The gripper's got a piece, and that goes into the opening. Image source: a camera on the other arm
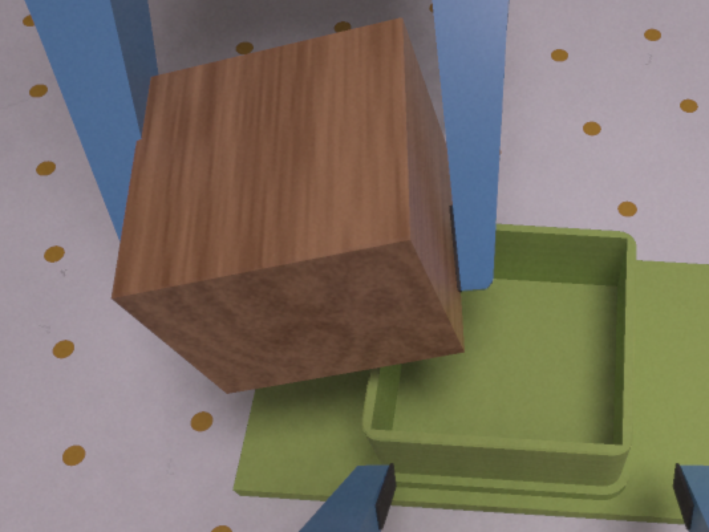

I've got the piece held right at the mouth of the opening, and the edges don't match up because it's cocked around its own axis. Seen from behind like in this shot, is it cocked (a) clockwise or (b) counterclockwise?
b
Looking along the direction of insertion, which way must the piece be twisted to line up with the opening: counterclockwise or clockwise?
clockwise
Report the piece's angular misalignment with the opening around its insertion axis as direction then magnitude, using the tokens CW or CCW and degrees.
CCW 9
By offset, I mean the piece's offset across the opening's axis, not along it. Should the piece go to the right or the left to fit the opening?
It should go to the right.
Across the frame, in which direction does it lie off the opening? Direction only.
left
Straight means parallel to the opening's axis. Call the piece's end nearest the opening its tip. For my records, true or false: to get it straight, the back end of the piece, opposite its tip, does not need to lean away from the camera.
True
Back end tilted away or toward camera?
away
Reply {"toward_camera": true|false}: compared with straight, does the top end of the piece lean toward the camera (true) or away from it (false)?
{"toward_camera": false}
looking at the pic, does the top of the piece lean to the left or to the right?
left
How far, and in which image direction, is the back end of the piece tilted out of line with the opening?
9° to the left
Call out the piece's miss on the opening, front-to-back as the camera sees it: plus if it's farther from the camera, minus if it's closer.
+18 mm
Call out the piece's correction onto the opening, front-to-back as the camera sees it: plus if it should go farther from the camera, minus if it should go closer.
-18 mm
